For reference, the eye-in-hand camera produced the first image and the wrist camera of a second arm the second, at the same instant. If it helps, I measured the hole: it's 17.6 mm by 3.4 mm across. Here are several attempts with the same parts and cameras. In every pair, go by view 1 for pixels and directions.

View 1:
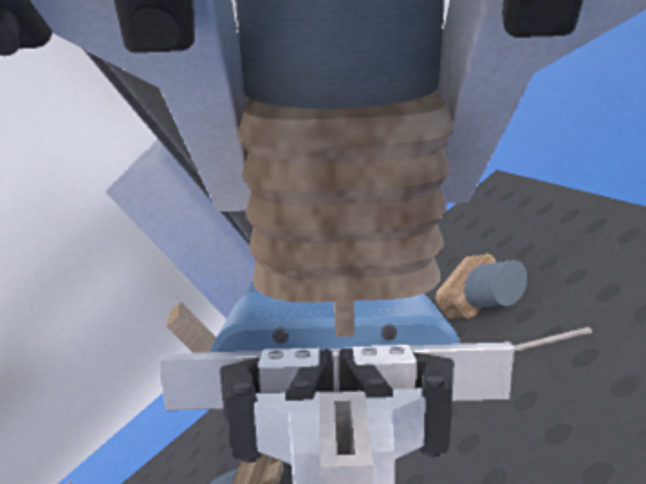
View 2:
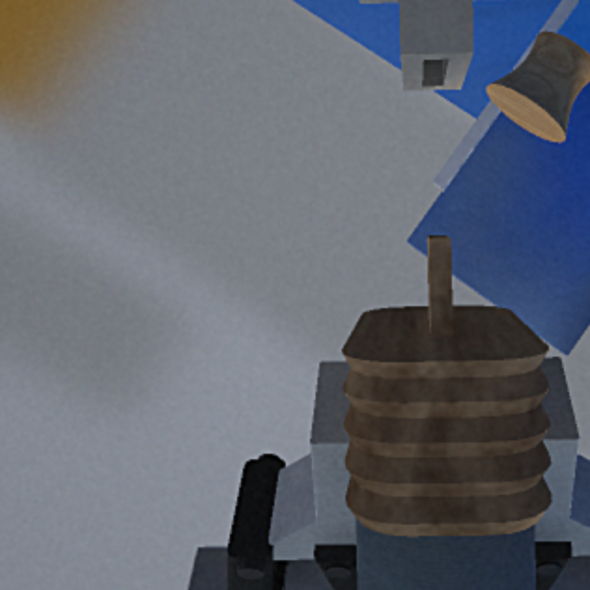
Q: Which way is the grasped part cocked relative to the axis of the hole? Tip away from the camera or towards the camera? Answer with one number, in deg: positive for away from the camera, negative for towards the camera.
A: 0
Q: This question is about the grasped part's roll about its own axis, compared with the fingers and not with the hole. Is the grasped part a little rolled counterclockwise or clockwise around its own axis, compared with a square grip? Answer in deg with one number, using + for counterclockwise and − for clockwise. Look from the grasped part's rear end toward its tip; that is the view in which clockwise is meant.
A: 0
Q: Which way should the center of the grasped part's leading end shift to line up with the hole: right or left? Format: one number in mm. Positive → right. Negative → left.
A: 0.0
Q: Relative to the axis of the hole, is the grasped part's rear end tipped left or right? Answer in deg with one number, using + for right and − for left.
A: 0

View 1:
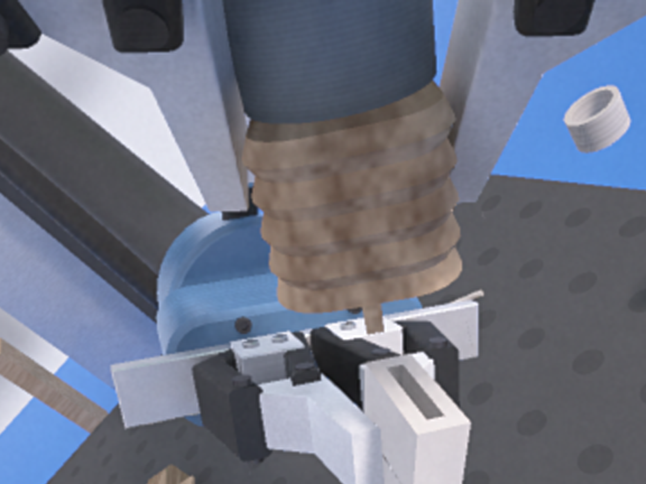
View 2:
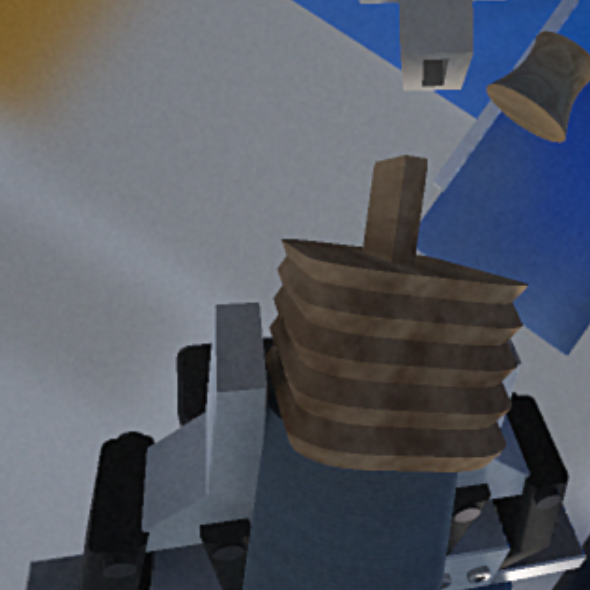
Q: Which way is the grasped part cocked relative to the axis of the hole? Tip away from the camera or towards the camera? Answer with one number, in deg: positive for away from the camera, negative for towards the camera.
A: 3
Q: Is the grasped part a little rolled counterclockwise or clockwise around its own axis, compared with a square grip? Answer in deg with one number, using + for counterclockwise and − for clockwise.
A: 0
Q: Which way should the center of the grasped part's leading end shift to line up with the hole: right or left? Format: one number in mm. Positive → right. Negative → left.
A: 7.9
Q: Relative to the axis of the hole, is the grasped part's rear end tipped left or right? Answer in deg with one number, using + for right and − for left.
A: -9

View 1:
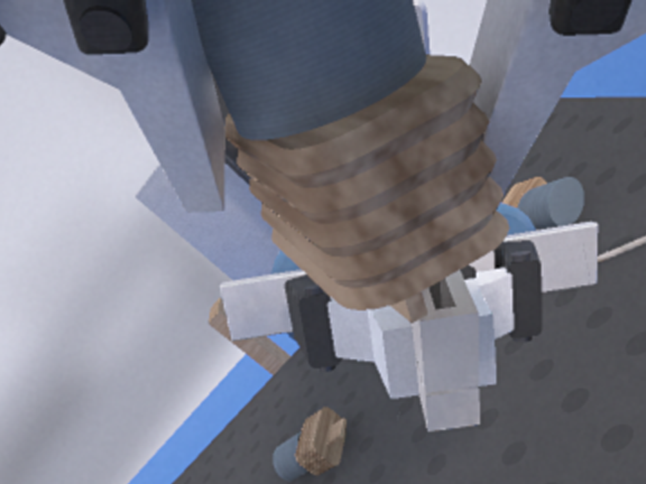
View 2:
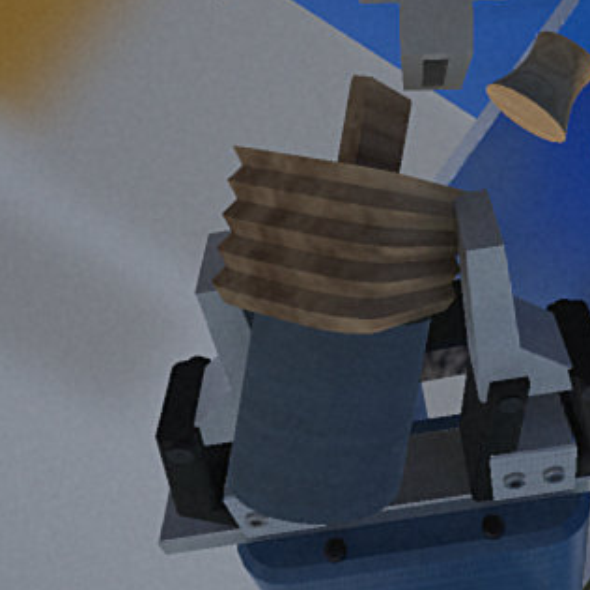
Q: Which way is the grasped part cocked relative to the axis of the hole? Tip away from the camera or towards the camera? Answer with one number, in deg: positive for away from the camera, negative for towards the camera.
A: 3
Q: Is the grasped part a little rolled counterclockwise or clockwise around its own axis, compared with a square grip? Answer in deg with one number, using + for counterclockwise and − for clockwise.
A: 21
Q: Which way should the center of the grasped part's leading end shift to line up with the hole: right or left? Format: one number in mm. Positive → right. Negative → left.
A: 7.1
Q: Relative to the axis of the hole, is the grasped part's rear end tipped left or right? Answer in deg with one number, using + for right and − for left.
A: -11

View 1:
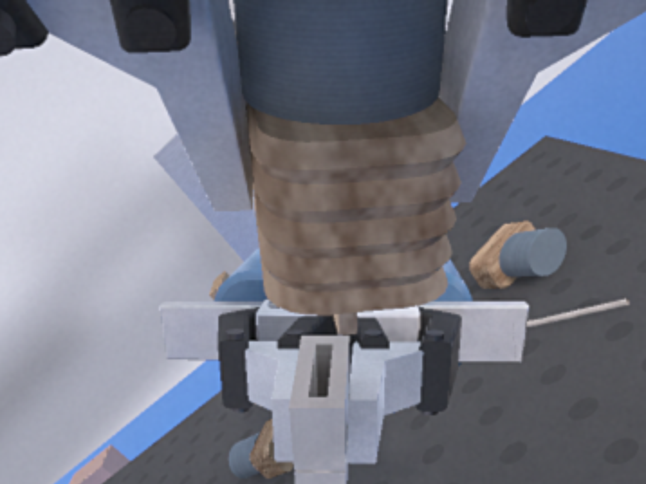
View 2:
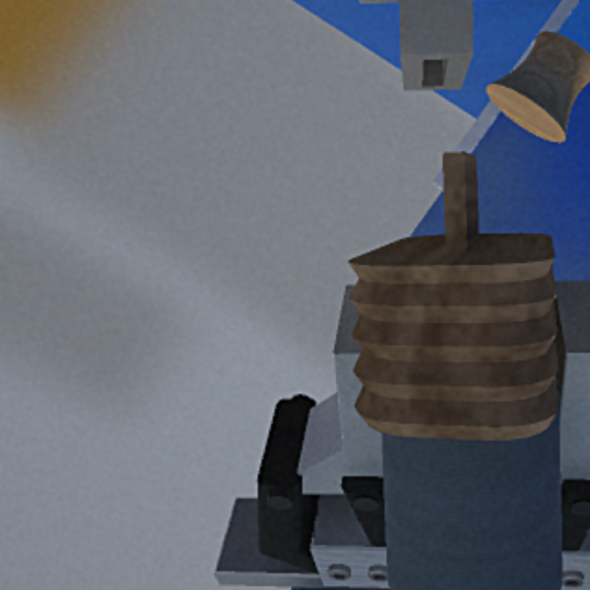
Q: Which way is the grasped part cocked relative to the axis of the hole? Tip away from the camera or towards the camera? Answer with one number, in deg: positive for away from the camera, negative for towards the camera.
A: 3
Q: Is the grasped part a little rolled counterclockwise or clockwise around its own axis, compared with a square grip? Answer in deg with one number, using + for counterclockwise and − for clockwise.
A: 6
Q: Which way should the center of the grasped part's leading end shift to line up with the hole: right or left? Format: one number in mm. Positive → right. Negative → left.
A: -3.7
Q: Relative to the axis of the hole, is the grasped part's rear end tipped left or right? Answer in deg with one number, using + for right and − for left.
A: 1

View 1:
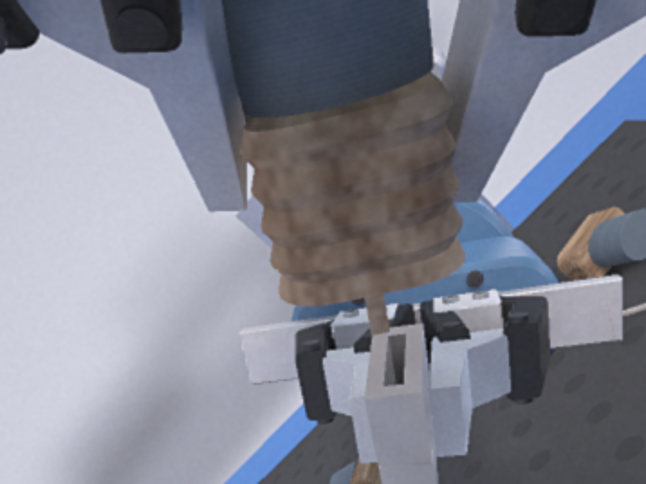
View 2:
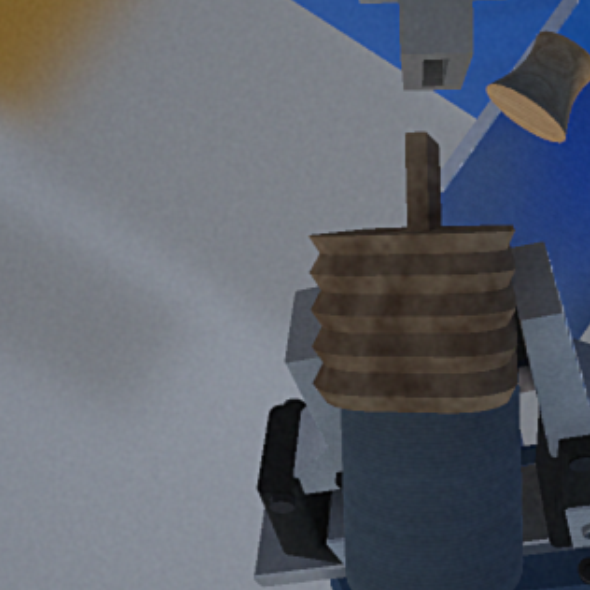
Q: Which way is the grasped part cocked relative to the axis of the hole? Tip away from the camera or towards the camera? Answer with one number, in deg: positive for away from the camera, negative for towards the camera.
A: 0
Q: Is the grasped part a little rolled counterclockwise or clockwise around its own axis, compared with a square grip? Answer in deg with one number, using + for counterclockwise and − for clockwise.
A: 0
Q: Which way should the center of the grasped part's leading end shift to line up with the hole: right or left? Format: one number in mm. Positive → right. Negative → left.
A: 1.8
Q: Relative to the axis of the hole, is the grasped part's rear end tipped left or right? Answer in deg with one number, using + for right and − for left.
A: 0

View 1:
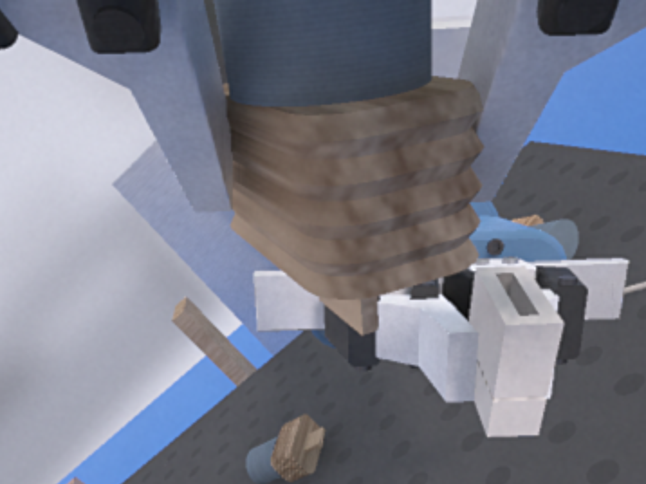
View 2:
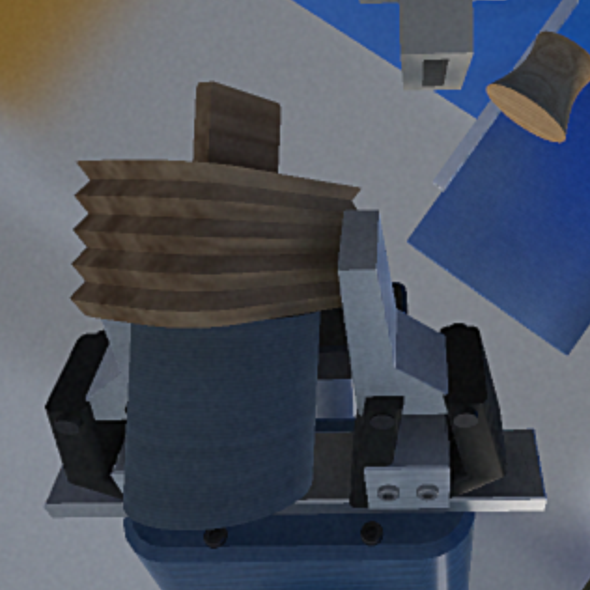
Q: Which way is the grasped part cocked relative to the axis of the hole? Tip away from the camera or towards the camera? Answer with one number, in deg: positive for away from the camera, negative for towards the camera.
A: 0
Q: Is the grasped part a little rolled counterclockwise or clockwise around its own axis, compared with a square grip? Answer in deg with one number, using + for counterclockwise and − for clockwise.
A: 24
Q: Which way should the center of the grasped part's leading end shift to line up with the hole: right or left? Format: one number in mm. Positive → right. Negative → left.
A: 28.7
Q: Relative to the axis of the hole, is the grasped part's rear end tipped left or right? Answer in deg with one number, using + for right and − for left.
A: -4
